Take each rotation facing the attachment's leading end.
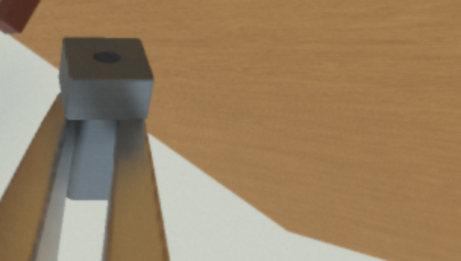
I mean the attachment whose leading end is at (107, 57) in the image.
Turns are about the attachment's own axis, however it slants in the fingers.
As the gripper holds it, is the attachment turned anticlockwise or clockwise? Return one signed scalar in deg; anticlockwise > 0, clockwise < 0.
12
